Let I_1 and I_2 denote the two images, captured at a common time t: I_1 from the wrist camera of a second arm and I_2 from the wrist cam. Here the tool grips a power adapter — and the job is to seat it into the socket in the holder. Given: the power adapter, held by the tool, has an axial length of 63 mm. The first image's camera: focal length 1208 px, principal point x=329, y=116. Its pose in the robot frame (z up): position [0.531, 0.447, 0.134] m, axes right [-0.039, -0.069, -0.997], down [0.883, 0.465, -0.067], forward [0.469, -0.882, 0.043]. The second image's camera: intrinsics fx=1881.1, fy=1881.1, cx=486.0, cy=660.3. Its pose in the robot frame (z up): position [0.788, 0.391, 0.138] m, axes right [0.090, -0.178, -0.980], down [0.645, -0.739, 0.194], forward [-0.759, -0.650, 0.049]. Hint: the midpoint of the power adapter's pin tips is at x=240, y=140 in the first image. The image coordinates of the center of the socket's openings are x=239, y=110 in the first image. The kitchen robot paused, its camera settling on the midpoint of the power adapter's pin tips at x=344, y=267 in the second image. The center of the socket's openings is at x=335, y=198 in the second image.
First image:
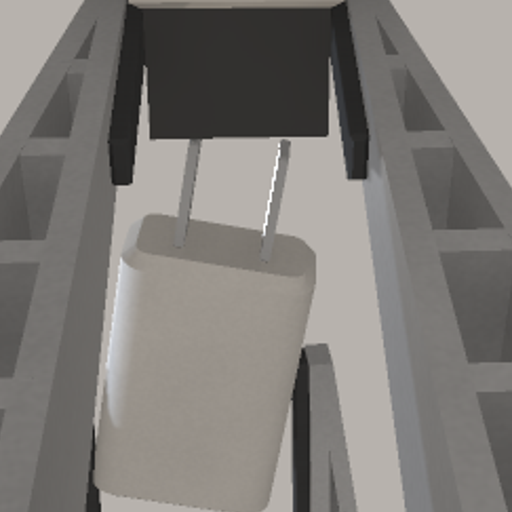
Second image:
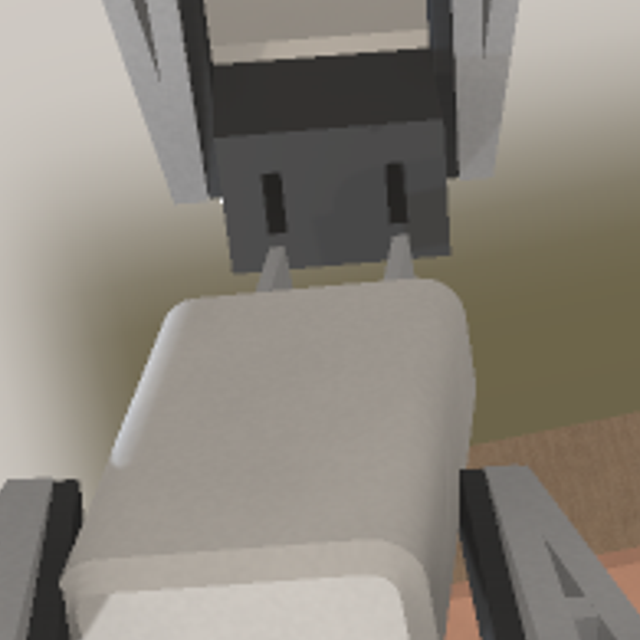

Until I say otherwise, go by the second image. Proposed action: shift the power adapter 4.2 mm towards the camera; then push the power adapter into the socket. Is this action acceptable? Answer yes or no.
No. Swing the power adapter's tail end 10° right and 2° away from the camera, pivoting on its tip. Twist it 5° clockwise, as seen from its tail end. Then make that move, and guide it straight in.

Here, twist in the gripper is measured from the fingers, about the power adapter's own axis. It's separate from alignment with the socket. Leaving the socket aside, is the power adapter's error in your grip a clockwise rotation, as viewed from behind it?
No

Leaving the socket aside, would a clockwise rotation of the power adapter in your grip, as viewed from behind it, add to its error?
No

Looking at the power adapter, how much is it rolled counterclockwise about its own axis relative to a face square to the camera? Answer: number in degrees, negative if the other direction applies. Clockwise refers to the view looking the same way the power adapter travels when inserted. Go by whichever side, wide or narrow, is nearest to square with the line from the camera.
23
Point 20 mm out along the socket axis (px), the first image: x=241, y=233
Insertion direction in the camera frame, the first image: [0.02, -0.88, -0.47]
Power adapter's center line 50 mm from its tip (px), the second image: x=271, y=548
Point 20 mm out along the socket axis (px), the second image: x=345, y=293
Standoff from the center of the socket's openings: 7.0 mm
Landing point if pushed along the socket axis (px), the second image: x=340, y=235
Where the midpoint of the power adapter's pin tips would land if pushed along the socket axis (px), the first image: x=240, y=96

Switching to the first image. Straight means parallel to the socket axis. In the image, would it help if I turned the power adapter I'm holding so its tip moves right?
No

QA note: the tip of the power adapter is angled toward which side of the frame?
Right

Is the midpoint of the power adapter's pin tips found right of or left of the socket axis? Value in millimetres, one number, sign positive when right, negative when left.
0.2
